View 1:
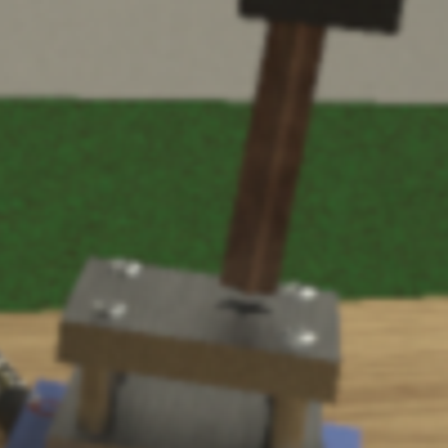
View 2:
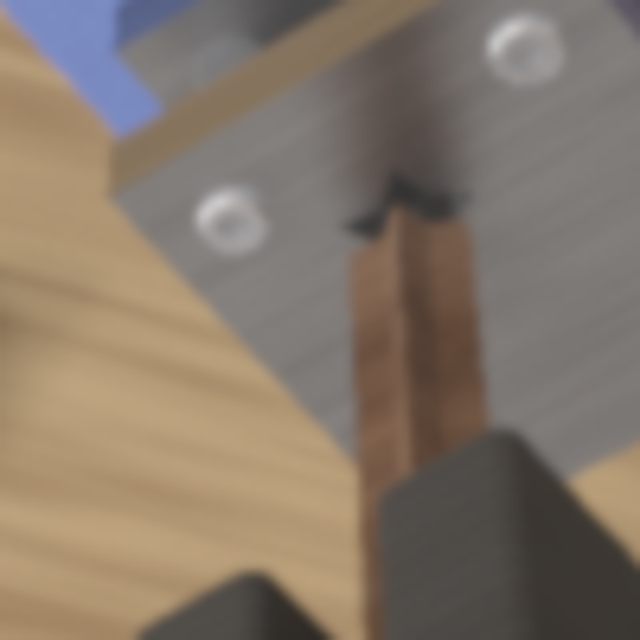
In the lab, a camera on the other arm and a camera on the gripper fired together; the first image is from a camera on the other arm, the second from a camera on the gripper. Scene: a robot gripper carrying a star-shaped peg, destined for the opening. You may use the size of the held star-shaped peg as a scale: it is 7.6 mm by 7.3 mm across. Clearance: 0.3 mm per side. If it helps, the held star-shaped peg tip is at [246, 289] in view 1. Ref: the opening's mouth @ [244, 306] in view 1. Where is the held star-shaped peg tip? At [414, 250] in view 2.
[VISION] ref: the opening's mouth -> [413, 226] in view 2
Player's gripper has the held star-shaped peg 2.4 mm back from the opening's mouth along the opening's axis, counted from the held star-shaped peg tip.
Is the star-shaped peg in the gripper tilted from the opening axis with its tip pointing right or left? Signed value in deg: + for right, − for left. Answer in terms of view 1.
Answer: -3
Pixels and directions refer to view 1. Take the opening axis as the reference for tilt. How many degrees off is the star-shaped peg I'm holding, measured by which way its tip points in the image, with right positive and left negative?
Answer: -3°
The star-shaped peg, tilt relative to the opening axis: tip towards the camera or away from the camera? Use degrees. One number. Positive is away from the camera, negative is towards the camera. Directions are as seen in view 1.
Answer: 1
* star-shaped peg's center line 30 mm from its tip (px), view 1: [288, 72]
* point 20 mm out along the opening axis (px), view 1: [263, 162]
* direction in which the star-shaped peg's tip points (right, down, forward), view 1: [-0.14, 0.96, 0.26]
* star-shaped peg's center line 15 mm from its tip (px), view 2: [425, 398]
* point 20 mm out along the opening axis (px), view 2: [430, 440]
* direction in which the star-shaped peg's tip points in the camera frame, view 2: [0.01, -0.55, 0.83]
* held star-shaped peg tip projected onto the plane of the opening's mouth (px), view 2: [413, 226]
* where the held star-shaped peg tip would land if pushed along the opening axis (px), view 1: [244, 306]
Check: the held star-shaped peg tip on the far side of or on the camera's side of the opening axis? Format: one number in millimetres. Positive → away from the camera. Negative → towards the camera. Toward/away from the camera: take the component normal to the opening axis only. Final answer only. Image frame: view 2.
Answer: 0.0
